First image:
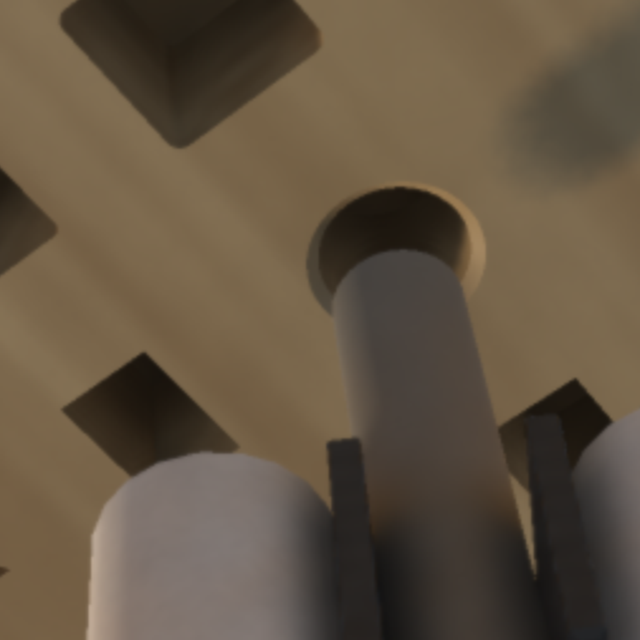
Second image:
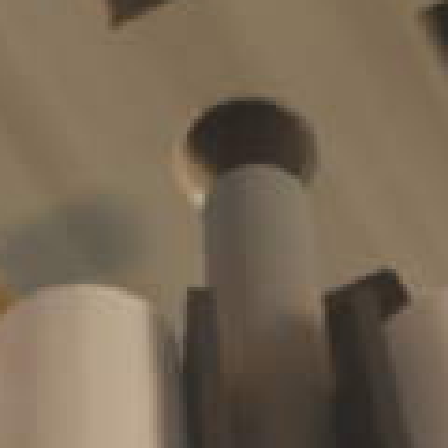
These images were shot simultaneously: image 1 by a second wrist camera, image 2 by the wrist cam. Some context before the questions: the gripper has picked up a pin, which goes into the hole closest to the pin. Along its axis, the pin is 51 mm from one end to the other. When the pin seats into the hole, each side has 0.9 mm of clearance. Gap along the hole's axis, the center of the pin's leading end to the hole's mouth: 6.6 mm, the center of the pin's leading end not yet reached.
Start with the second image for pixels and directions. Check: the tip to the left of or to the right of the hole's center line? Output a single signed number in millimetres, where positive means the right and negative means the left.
+0.4

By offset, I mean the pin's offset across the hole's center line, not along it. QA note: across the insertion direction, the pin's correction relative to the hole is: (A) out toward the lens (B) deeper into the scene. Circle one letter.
A

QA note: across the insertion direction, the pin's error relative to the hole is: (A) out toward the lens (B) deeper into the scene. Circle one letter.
B

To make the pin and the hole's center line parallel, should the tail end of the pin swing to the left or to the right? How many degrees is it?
0 deg

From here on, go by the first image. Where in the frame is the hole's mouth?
(396, 260)

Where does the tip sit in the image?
(398, 307)

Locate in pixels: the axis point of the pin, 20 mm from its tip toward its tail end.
(437, 497)

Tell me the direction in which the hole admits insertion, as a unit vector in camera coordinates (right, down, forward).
[-0.04, -0.60, 0.80]

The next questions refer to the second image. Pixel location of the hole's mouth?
(245, 158)

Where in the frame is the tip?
(255, 210)

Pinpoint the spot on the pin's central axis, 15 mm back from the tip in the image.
(265, 324)

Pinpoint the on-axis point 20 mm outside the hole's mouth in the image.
(258, 303)

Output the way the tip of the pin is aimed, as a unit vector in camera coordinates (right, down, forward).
[0.04, -0.60, 0.80]

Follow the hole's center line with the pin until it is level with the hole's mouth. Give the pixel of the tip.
(251, 165)

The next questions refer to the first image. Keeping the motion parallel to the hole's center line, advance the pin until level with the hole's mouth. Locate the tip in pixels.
(387, 253)
